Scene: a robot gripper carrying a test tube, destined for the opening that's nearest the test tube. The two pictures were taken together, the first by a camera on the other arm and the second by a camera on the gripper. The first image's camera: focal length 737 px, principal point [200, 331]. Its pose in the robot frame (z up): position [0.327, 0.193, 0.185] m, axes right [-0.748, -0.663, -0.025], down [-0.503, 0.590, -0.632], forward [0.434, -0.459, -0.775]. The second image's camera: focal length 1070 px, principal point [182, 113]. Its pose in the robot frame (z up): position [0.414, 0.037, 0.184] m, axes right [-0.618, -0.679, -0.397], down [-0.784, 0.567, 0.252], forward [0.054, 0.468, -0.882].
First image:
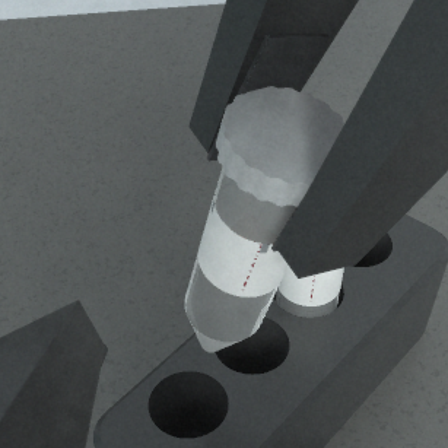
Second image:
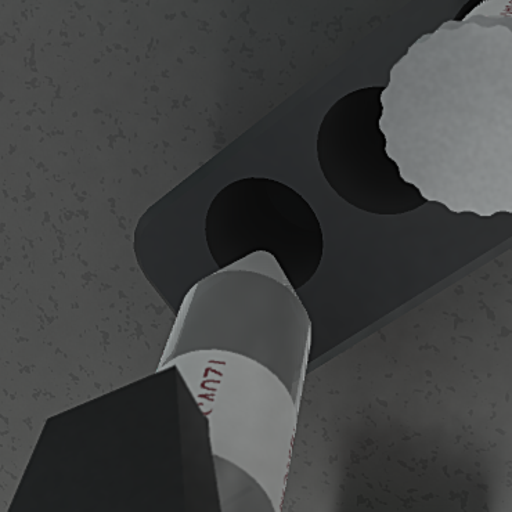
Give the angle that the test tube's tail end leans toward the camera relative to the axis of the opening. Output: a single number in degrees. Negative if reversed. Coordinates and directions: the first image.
8
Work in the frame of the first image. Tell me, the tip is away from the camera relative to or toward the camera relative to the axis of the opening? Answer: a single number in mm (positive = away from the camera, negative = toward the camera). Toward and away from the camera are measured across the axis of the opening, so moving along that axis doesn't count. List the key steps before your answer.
The first image: tip at [210, 344], opening at [188, 403]
The second image: tip at [262, 263], opening at [262, 236]
Let g be the gap along the axis, d the offset away from the first image's camera, and s the offset to the right in the first image
s ≈ 5.9 mm
In the first image it looks 13.5 mm out along the axis: 0.55 g + 0.83 d - 0.02 s = 13.5
In the second image it looks 2.9 mm out along the axis: 0.48 g - 0.73 d - 0.49 s = 2.9
Solving: g = 18.4 mm, d = 4.2 mm
So: 4.2
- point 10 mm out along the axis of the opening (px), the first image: [186, 380]
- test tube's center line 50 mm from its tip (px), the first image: [263, 201]
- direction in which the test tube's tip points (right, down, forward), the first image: [-0.18, 0.52, 0.83]
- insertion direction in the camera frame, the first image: [0.03, 0.63, 0.77]
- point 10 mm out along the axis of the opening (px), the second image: [241, 259]
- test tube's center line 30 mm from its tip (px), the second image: [225, 397]
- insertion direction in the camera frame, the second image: [0.40, -0.25, 0.88]
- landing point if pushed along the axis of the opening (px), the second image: [300, 220]
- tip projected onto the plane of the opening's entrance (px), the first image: [211, 388]
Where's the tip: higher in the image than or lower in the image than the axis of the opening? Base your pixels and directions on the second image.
higher
